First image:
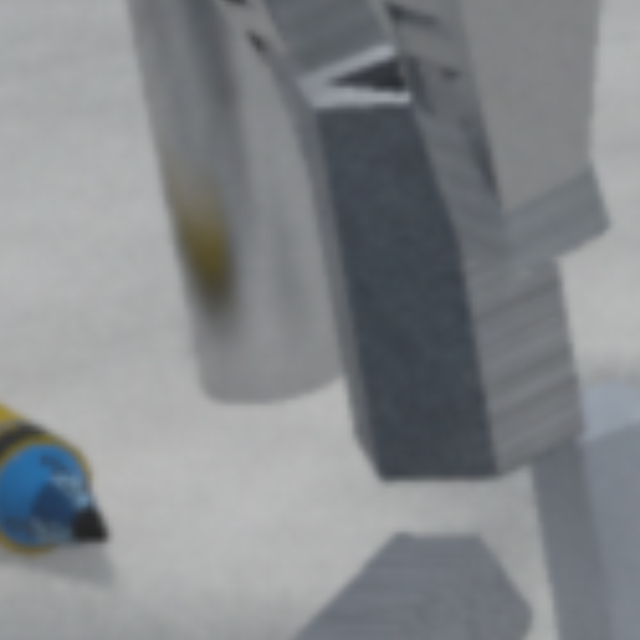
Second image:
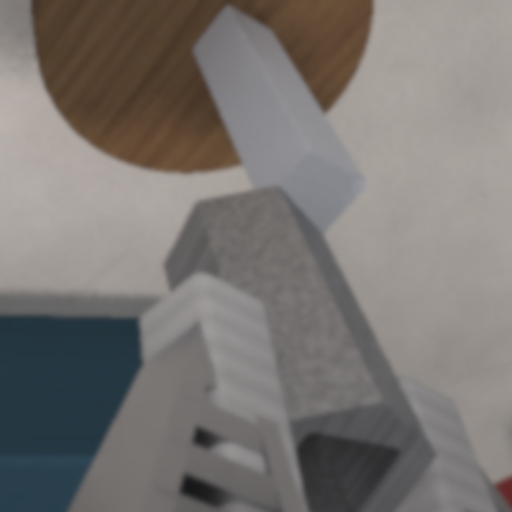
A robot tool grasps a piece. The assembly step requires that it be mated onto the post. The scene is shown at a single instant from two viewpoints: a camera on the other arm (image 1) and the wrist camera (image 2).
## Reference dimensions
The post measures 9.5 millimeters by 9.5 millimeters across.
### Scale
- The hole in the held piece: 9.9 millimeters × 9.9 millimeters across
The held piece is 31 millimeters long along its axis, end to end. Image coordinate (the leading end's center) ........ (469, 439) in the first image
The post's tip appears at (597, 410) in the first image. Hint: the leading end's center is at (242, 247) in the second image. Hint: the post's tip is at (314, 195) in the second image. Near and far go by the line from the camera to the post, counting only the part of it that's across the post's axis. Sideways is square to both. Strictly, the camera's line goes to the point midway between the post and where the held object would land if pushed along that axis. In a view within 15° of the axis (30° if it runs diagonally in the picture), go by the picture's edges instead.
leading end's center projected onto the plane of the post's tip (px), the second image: (241, 246)
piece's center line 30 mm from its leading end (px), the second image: (326, 466)
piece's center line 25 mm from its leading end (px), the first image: (420, 144)
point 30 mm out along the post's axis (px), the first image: (540, 57)
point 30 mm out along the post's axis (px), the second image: (425, 403)
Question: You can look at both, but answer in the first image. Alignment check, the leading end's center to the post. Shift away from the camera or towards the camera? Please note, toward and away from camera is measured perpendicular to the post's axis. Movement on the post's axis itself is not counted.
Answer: away
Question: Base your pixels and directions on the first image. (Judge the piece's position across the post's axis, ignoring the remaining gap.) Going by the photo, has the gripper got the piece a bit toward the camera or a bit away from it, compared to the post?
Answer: A bit toward the camera, 2.3 mm.
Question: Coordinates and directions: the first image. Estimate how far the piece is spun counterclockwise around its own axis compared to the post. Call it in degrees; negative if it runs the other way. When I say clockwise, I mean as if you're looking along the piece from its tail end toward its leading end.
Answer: +13
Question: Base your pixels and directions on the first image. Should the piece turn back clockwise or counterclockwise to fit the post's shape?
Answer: clockwise
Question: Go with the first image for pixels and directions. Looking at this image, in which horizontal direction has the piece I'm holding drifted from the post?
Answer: To the left.
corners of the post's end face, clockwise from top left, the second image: (309, 150), (369, 183), (319, 238), (259, 208)
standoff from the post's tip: 0.1 mm
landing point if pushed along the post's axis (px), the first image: (470, 441)
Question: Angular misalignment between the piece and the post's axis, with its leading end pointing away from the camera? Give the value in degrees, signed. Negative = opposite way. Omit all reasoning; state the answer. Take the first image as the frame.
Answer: 0
